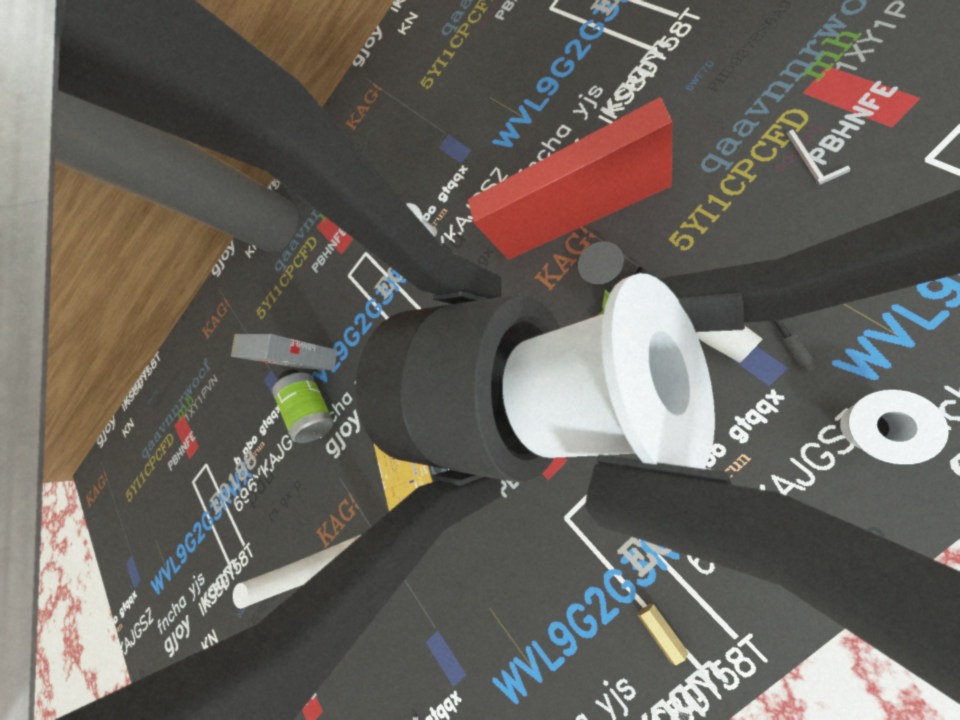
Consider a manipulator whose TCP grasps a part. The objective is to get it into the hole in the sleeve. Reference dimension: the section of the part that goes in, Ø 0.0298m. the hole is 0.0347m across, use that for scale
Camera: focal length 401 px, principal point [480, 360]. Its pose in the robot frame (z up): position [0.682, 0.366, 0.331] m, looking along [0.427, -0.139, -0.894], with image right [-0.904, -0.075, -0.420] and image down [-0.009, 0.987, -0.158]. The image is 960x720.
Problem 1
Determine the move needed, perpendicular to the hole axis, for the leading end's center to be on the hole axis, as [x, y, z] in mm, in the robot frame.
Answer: [-0.3, -2.3, -1.2]
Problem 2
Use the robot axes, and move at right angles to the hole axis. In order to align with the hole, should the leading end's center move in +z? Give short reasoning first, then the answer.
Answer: Move down in the image ≈ -2.2 mm, along [-0.02, 1.00, -0.08]
Move away from the camera ≈ 1.4 mm, along [-0.21, -0.08, -0.98]
z: -2.2 × -0.08 + 1.4 × -0.98 = -1.2 mm
Answer: No
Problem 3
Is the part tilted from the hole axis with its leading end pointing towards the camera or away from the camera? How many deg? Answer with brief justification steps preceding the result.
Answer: If it were straight, the part would be seen about 62° from end-on
It's seen about 51° from end-on
Its tail end leans 62 - 51 = 11° towards the camera, so its leading end points away from the camera
Answer: Away, 11 deg
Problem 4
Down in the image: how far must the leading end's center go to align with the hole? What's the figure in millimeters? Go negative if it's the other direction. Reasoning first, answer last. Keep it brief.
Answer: Leading end at [545, 396], hole at [532, 387]
Gap along the axis ≈ 4.7 mm
Pushed straight in, it lands at [529, 395]
Its miss has a component of 8.5 px down in the image
Scale that way ≈ 3.87 px/mm
Offset = 8.5 / 3.87 = 2.2 mm
Answer: -2.2
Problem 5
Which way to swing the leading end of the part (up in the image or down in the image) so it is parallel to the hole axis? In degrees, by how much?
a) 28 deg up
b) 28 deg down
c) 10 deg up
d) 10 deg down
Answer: c
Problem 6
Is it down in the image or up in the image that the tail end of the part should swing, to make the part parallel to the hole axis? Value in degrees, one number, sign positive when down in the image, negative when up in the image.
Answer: 10
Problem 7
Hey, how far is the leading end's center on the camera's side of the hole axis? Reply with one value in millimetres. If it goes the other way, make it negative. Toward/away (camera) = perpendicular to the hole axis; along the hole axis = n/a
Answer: 1.4
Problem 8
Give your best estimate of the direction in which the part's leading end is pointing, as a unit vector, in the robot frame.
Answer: [0.90, 0.16, -0.41]
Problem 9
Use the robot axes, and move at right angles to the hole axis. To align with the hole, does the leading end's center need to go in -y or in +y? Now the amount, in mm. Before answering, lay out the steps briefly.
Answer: Move down in the image ≈ -2.2 mm, along [-0.02, 1.00, -0.08]
Move away from the camera ≈ 1.4 mm, along [-0.21, -0.08, -0.98]
y: -2.2 × 1.0 + 1.4 × -0.08 = -2.3 mm
Answer: -y, 2.3 mm
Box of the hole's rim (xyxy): [494, 321, 561, 454]
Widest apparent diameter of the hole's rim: 134 px
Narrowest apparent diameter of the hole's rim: 67 px
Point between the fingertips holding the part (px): [625, 385]
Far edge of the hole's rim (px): [561, 388]
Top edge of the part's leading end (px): [538, 339]
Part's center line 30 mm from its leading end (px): [663, 373]
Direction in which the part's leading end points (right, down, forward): [-0.65, 0.21, 0.73]
